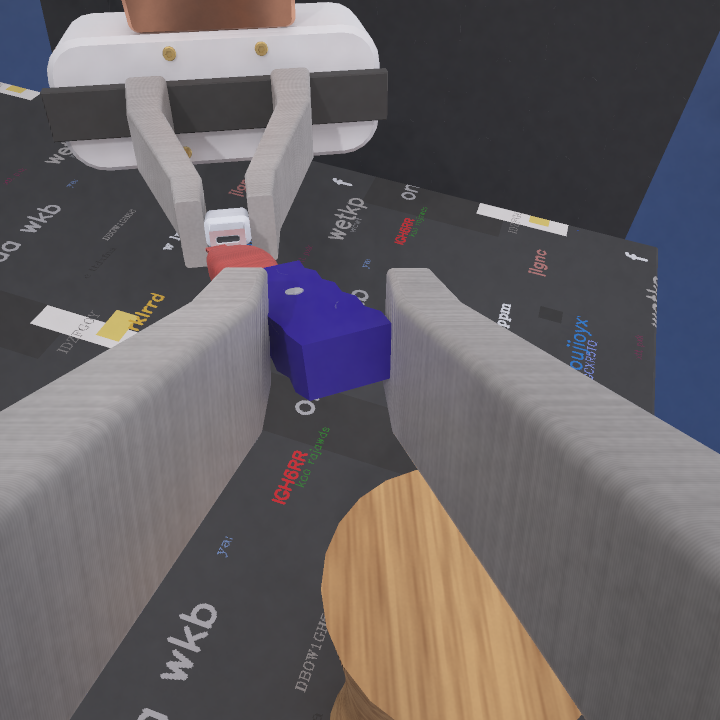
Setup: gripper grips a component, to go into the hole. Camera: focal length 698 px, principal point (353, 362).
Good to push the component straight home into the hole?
Not yet. Tilt the component's back end 13° left, pivoting on its tip. Turn it 3° clockwise, as seen from its back end. Shift the component 3 mm right. Then slide it straight in.

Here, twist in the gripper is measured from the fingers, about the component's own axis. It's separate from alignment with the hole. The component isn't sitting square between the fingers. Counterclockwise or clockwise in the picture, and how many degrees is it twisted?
Counterclockwise, 7°

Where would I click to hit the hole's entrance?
(227, 239)

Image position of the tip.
(215, 247)

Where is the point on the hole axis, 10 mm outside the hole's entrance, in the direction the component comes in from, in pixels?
(228, 247)

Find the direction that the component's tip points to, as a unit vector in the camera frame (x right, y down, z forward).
[-0.39, -0.33, 0.86]

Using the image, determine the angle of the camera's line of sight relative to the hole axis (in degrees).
12°

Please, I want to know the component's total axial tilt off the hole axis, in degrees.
13°
